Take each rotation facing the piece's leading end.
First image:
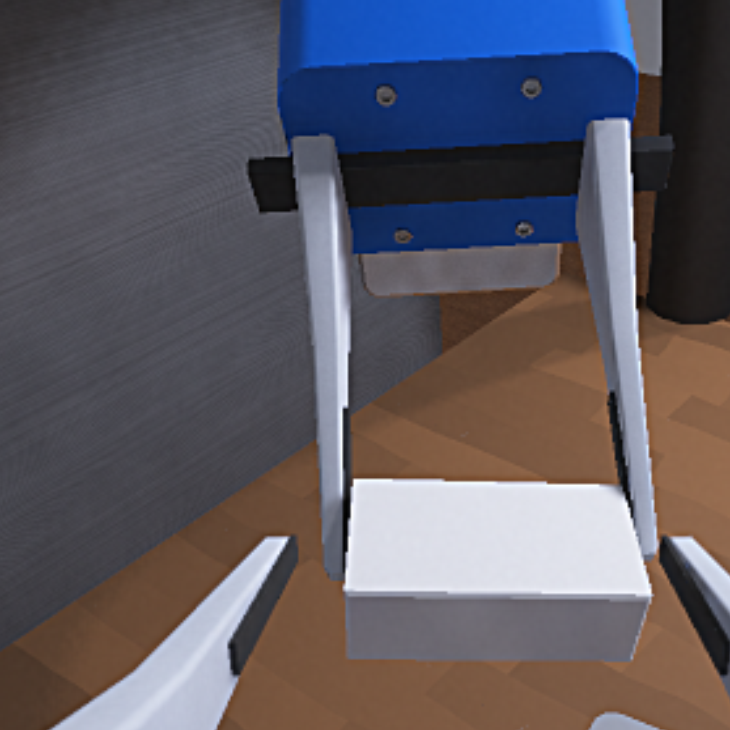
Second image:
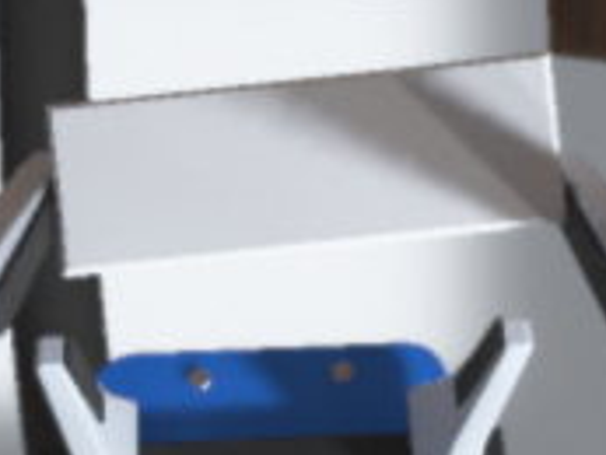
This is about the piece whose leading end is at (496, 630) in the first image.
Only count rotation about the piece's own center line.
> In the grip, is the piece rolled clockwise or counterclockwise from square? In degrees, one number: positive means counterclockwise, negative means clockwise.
-6

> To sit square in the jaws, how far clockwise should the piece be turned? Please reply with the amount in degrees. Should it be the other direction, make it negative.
-6
